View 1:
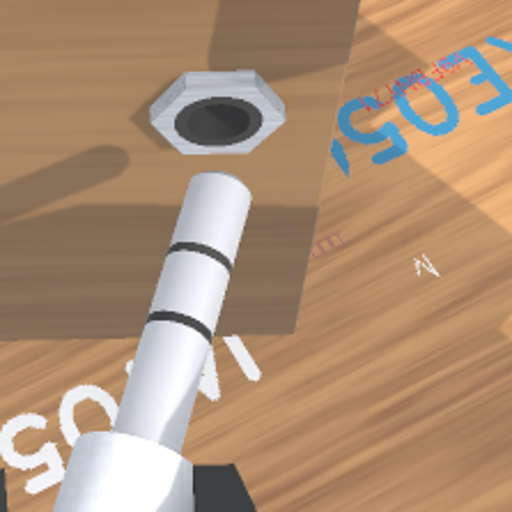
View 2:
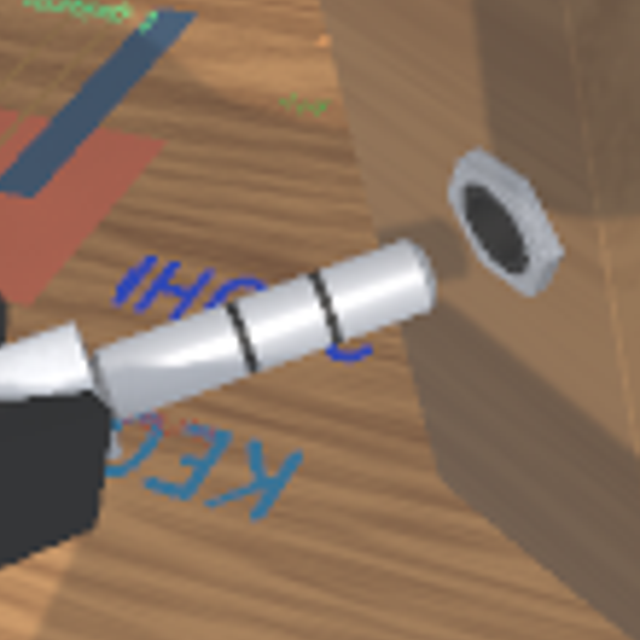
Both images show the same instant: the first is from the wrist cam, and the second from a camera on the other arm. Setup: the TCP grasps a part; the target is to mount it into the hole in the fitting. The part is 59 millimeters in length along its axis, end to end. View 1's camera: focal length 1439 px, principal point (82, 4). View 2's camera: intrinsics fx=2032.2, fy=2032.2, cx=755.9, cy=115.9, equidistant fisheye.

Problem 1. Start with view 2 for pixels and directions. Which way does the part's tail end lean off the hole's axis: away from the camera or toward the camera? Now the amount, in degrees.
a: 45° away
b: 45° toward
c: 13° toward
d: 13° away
d

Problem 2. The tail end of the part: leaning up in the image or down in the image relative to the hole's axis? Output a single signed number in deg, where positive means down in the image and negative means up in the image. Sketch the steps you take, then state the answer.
Leading end at (428, 271)
20 mm back along its center line: (208, 349)
If it were straight, that would be at (238, 392)
The difference has a component of 53.2 px up in the image
At about 12.07 px/mm, that's 53.2 / 12.07 = 4.4 mm
Its tail end leans asin(4.4 / 20) = 13° that way, so its leading end points down in the image
Final answer: -13
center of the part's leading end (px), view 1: (222, 183)
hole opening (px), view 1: (218, 122)
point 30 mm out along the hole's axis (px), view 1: (241, 399)
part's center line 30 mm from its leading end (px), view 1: (139, 464)
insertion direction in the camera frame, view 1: [-0.01, -0.78, 0.62]
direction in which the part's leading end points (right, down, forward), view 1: [0.30, -0.75, 0.59]
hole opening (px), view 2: (494, 229)
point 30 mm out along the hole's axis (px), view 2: (212, 410)
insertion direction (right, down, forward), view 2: [0.71, -0.47, 0.52]
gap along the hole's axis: 7.3 mm
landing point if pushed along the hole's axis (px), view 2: (494, 228)
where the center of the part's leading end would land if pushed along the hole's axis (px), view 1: (217, 122)
